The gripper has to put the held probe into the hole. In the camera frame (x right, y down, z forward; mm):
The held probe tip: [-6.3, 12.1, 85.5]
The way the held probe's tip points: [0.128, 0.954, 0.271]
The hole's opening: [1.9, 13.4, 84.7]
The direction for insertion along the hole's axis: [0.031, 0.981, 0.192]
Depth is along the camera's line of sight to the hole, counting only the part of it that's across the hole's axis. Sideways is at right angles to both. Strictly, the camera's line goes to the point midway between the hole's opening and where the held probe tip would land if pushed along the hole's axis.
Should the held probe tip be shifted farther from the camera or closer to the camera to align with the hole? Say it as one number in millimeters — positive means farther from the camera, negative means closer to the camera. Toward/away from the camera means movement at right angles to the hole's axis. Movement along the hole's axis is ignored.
-1.3
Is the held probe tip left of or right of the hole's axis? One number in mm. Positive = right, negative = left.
-8.1
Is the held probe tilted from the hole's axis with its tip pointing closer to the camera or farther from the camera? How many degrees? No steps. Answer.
5° farther
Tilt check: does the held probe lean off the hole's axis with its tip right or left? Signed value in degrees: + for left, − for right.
-6
